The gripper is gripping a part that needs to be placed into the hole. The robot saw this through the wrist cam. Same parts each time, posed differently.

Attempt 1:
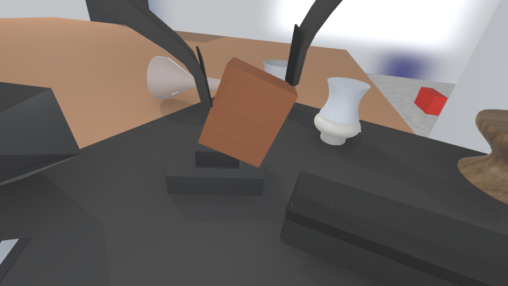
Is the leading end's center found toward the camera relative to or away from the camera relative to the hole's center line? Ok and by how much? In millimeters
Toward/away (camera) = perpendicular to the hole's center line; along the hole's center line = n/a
toward, 26 mm
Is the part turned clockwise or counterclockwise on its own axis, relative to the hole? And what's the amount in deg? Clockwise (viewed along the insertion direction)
clockwise, 7°
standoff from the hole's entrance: 26 mm

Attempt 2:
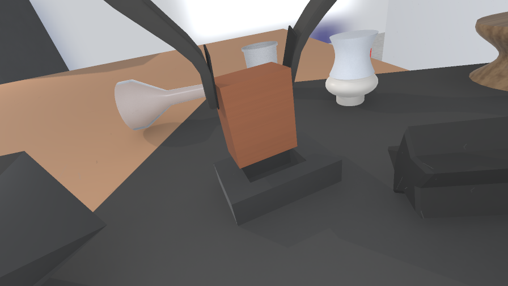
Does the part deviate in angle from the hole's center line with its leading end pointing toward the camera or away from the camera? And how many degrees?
0°
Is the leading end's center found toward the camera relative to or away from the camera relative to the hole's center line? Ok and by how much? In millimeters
toward, 1 mm
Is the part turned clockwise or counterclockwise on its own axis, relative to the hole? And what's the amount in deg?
counterclockwise, 1°
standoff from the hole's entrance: 9 mm

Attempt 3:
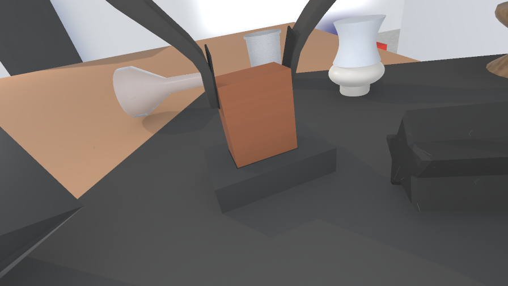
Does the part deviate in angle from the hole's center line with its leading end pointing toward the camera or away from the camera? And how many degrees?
0°
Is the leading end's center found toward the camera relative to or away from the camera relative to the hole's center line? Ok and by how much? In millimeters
0 mm
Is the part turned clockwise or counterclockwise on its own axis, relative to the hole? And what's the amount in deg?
0°
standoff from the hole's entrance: 0 mm

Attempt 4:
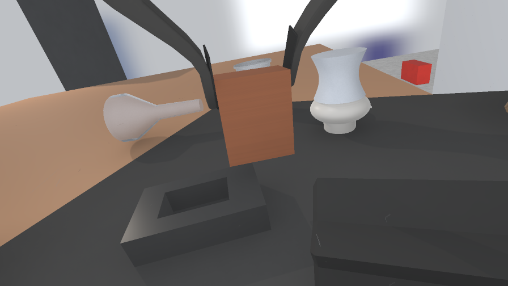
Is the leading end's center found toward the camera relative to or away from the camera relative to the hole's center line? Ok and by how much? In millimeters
away, 5 mm
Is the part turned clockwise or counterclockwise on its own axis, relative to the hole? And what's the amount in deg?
counterclockwise, 1°
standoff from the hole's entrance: 9 mm

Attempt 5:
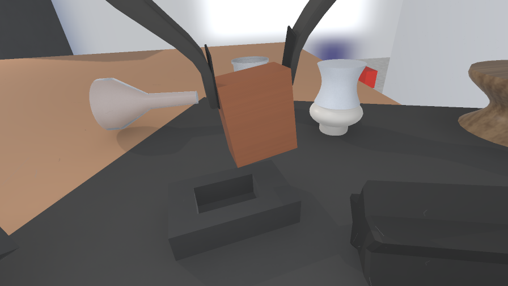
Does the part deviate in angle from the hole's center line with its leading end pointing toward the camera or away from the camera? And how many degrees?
away, 2°
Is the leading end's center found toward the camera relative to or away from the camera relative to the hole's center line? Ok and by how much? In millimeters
away, 10 mm
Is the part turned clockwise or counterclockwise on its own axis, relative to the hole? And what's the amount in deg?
0°
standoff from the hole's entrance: 14 mm

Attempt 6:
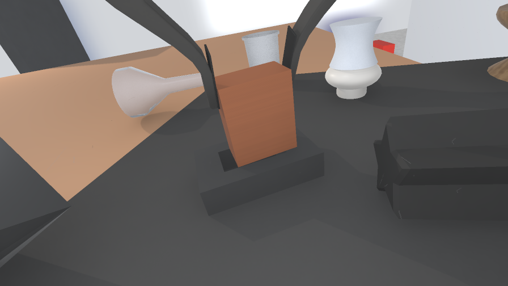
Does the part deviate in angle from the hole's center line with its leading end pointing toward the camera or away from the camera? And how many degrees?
away, 3°
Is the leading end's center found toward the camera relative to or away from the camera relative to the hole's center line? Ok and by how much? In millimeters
away, 1 mm
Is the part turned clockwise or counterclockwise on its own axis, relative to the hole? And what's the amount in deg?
counterclockwise, 2°
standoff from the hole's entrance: 1 mm

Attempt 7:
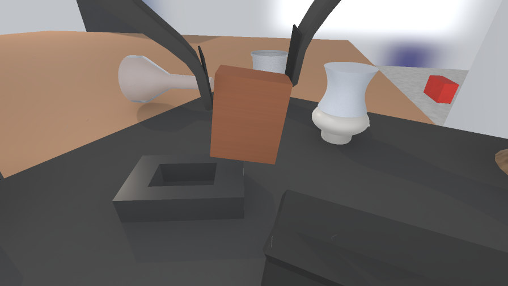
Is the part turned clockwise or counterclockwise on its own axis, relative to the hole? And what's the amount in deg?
clockwise, 3°
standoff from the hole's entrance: 11 mm

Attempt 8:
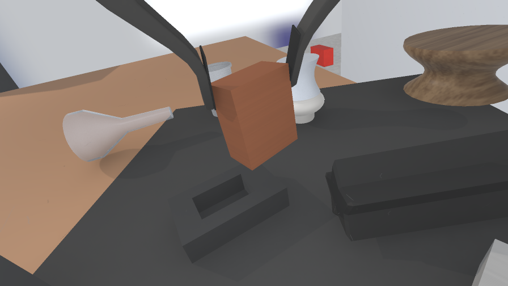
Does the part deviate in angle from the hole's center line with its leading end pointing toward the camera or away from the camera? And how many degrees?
away, 1°
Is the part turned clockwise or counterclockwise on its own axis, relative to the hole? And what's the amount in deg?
counterclockwise, 10°
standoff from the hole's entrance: 22 mm
